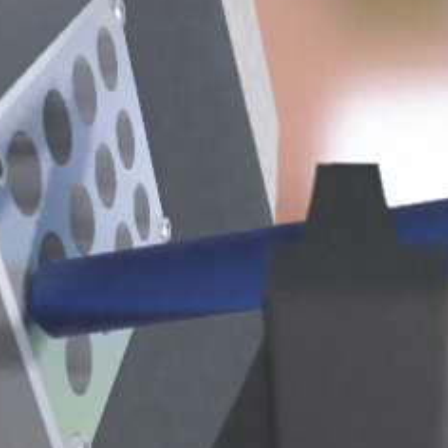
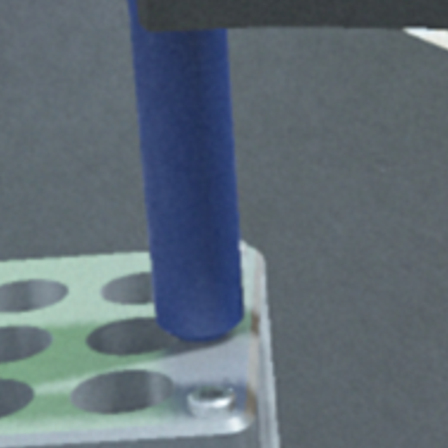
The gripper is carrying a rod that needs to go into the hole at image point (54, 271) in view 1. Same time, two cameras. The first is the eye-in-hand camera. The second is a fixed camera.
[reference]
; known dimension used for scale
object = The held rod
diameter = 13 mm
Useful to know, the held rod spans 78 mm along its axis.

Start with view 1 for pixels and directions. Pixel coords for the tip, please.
(41, 302)
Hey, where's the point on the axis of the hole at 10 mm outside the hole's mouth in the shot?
(109, 267)
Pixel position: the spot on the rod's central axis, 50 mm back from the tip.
(333, 256)
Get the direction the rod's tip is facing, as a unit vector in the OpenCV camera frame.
[-0.97, 0.15, 0.16]
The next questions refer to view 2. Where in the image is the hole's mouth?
(134, 335)
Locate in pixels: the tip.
(201, 326)
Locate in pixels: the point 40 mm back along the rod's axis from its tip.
(181, 66)
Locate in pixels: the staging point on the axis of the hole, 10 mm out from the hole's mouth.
(127, 270)
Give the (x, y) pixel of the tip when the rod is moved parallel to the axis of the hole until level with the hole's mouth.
(201, 331)
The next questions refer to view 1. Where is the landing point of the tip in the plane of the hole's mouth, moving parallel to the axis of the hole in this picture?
(37, 302)
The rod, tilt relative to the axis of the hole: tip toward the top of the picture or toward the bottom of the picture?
Down
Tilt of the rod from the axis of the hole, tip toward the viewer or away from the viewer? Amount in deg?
Away, 5°
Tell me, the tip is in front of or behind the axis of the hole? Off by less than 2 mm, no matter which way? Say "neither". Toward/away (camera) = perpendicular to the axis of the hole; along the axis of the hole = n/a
In front
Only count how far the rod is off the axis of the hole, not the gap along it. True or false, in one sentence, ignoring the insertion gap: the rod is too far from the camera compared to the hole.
False, it is not too far from the camera.
